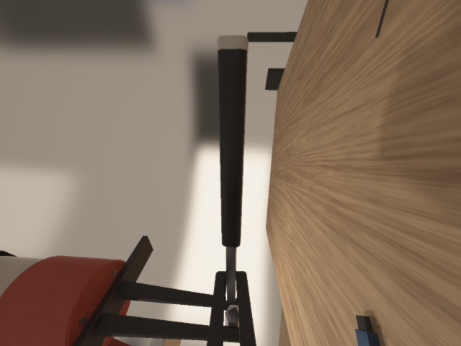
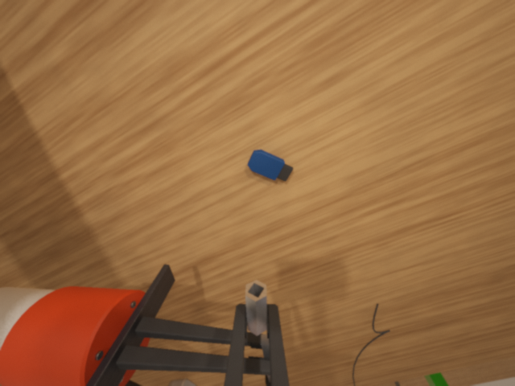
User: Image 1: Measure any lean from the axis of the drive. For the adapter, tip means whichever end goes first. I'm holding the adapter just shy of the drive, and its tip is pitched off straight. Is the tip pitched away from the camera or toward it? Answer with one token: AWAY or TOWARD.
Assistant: TOWARD
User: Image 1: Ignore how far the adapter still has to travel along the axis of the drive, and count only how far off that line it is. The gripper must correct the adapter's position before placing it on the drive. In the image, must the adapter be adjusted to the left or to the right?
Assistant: To the left
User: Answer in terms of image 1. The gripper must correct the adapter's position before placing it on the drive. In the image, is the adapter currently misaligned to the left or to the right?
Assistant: To the right
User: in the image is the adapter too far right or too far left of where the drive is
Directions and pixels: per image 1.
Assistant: too far right
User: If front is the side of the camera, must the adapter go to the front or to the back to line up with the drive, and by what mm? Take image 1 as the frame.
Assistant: To the back, 4.5 mm.
